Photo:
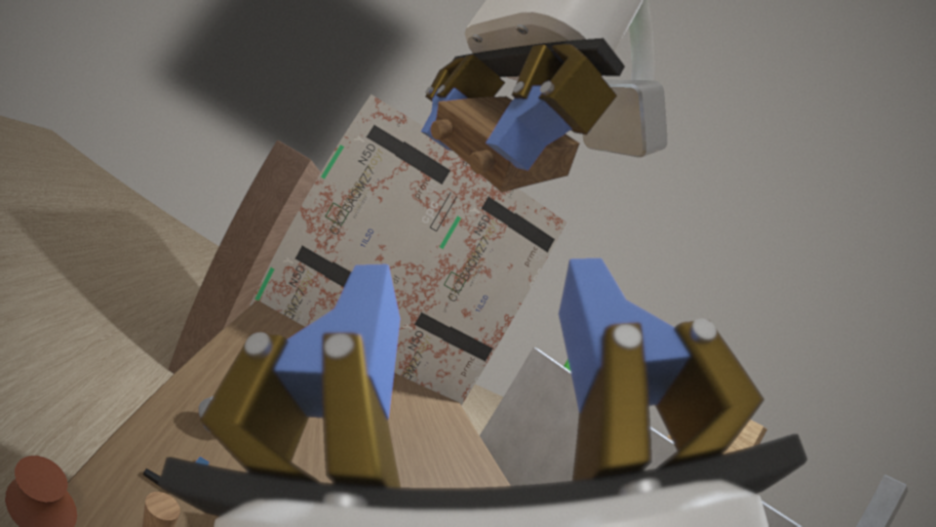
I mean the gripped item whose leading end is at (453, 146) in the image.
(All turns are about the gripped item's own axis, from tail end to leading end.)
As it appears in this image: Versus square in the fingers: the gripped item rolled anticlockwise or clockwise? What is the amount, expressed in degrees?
23° clockwise
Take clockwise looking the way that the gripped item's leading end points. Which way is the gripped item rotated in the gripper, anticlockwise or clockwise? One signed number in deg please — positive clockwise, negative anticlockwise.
-23
